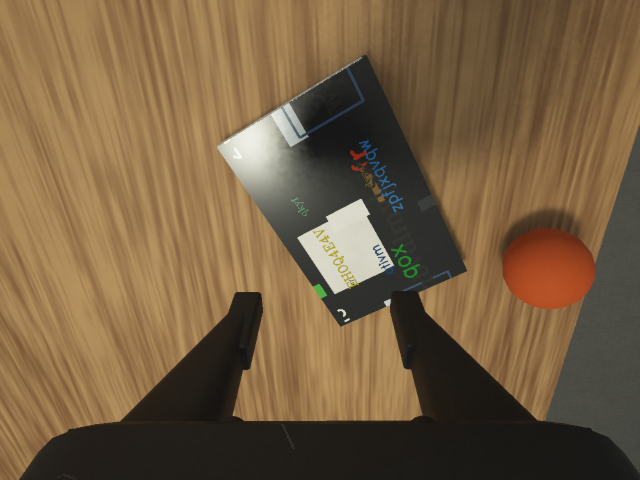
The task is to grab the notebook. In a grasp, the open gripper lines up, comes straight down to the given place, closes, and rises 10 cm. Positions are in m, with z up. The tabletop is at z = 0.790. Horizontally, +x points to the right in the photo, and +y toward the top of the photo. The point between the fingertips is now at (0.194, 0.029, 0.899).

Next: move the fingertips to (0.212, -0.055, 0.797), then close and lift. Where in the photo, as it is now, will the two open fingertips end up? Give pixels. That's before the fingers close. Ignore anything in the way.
(319, 314) and (383, 313)

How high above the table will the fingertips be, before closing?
0.007 m

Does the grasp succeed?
No.

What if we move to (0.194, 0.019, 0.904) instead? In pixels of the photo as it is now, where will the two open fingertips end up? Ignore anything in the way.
(262, 337) and (390, 336)

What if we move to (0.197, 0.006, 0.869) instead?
(282, 305) and (382, 304)

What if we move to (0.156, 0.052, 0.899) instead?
(136, 240) and (274, 238)

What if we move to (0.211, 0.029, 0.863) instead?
(313, 251) and (416, 250)
